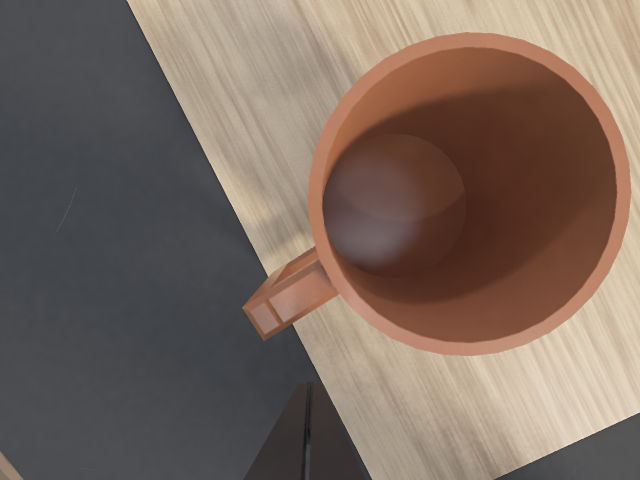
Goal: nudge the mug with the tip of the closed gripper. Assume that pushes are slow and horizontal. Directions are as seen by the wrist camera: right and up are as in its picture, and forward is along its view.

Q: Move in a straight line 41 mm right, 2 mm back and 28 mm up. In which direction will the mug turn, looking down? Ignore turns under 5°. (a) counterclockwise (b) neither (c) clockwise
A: a

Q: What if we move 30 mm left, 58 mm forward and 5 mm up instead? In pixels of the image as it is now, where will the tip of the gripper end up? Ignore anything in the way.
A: (250, 329)

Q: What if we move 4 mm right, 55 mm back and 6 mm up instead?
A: (324, 479)

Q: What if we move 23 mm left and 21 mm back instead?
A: (223, 420)

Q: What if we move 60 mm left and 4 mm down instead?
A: (126, 401)
